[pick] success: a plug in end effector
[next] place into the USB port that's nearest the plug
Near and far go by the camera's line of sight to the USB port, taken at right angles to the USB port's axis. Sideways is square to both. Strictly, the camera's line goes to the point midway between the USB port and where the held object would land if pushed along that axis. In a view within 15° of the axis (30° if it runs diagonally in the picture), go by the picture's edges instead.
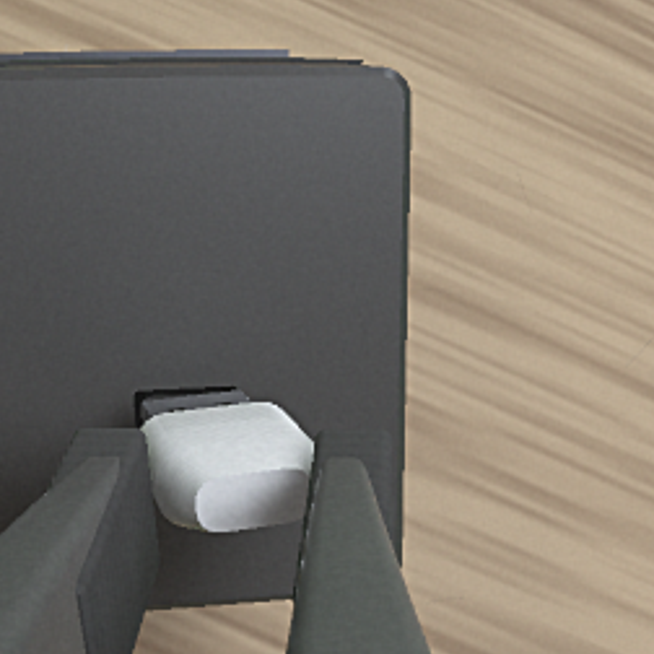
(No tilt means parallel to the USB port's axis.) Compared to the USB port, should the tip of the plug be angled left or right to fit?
Right.
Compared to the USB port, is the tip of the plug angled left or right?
Left.
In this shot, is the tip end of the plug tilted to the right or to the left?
It's tilted to the left.
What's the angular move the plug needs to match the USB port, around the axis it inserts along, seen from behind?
2.8 degrees clockwise
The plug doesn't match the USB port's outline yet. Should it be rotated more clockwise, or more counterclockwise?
It should be rotated more clockwise.
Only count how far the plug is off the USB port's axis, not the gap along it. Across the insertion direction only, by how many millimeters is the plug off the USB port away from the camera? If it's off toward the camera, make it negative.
-1.1 mm
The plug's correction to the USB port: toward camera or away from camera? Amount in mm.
Away from camera, 1.1 mm.
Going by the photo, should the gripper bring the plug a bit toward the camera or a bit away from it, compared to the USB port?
A bit away from the camera, 1.1 mm.
